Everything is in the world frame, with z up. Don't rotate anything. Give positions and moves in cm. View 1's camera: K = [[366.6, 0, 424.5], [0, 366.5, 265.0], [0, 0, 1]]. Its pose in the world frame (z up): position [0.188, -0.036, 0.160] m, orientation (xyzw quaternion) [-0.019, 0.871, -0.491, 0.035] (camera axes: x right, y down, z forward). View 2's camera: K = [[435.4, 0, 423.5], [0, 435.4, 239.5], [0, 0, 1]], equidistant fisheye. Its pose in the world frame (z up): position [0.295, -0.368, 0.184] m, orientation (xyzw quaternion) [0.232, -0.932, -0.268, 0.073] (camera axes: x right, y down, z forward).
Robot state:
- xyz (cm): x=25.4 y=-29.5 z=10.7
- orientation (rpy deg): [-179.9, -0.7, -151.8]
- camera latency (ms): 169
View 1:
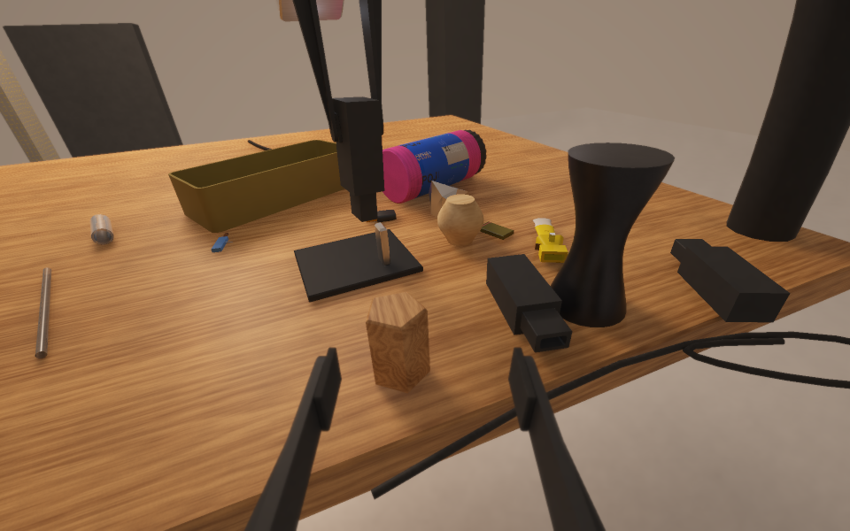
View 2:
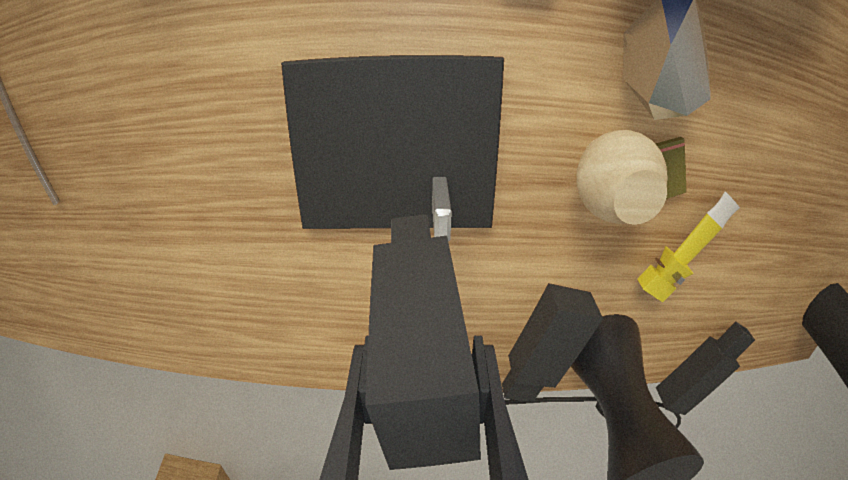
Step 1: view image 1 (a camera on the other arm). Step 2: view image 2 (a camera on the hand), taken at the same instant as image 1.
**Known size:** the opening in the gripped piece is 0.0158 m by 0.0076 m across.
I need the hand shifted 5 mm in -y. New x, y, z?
x=25.4 y=-30.0 z=10.7
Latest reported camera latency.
169 ms
